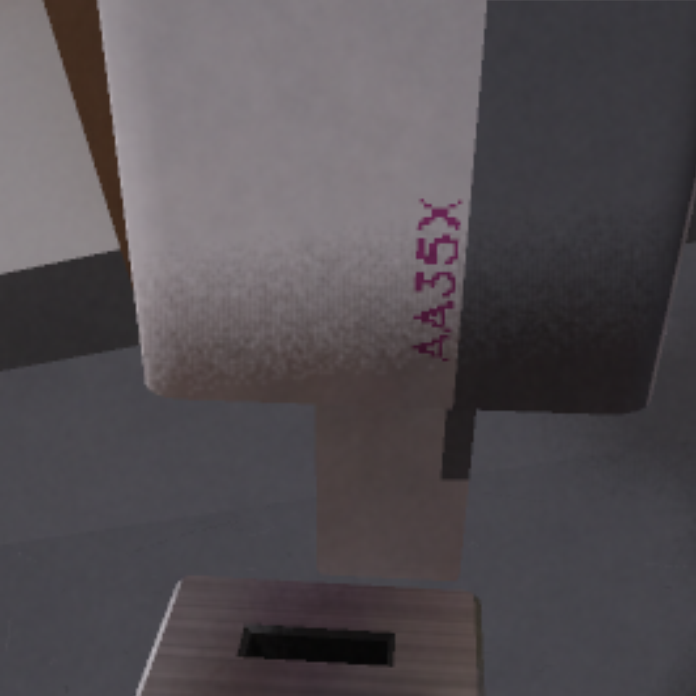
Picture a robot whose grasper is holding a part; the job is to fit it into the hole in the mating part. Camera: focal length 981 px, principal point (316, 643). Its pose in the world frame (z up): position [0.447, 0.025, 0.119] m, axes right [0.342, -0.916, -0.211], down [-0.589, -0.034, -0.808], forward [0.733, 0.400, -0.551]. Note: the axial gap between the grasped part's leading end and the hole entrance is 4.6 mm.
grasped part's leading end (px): (388, 568)
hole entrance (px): (317, 644)
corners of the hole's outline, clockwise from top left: (250, 627), (388, 636), (387, 662), (244, 653)
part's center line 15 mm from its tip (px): (402, 249)
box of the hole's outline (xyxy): [244, 627, 388, 662]
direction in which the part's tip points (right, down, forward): [0.01, 0.78, 0.63]
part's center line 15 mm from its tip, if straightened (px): (404, 249)
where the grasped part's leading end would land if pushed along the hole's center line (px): (384, 643)
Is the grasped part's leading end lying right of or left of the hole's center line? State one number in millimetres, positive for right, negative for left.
3
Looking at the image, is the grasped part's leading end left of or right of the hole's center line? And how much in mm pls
3 mm right
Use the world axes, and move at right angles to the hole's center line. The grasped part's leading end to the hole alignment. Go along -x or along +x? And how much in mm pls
1 mm -x
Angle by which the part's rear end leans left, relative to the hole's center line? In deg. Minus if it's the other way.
0
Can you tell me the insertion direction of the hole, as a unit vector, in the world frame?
[0.00, 0.22, -0.98]
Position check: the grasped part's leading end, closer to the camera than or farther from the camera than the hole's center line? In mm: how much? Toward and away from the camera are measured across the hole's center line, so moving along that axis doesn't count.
0 mm
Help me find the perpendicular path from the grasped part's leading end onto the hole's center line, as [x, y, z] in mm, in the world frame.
[-1.3, 3.1, 0.7]
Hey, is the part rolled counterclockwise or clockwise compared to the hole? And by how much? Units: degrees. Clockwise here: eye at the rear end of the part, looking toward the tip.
0°
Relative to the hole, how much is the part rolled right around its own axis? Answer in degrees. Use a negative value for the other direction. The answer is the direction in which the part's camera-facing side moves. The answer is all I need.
0
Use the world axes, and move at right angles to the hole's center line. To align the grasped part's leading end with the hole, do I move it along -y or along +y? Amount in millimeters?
3 mm +y
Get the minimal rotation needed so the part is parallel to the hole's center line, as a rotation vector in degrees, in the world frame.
[0, 0, 0]
